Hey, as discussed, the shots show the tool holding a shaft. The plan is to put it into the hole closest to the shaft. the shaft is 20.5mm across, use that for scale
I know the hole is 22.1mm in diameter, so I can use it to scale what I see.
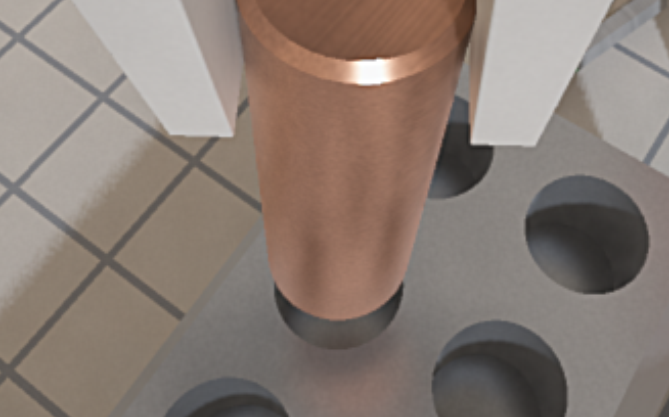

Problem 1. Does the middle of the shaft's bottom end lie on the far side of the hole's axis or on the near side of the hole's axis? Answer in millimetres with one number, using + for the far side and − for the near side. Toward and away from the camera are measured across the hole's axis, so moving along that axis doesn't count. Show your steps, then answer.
Leading end at (338, 252), hole at (338, 283)
Gap along the axis ≈ 23.2 mm
Pushed straight in, it lands at (341, 296)
Its miss has a component of 12.9 px to the near side
Scale that way ≈ 5.84 px/mm
Offset = 12.9 / 5.84 = 2.2 mm
So: -2.2

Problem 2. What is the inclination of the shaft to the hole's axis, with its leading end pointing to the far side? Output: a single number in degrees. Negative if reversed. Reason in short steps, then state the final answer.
Leading end at (338, 252)
50 mm back along its center line: (351, 79)
If it were straight, that would be at (328, 89)
The difference has a component of 8.8 px to the far side
At about 8.87 px/mm, that's 8.8 / 8.87 = 1.0 mm
Its upper end leans asin(1.0 / 50) = 1° that way, so its leading end points to the near side
So: -1

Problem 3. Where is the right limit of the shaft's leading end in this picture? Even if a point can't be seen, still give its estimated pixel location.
(399, 248)

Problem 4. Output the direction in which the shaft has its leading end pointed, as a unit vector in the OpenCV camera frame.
[-0.08, 0.52, 0.85]
